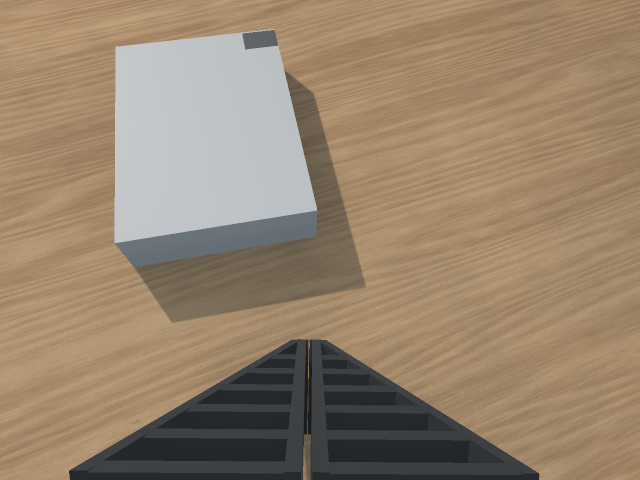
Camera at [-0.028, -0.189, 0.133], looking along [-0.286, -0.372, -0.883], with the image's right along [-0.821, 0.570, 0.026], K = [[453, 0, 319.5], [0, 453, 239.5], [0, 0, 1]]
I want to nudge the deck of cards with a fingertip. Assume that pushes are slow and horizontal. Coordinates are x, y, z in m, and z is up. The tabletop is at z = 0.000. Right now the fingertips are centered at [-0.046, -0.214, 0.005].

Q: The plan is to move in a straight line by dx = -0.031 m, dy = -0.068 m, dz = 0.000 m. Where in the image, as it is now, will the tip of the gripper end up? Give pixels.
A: [274, 145]

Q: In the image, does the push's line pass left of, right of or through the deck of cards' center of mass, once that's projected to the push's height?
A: Right of it

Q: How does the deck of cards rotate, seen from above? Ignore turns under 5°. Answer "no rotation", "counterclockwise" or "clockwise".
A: counterclockwise

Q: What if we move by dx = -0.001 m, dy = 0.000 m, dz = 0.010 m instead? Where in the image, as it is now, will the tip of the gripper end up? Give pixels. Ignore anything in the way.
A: [311, 344]
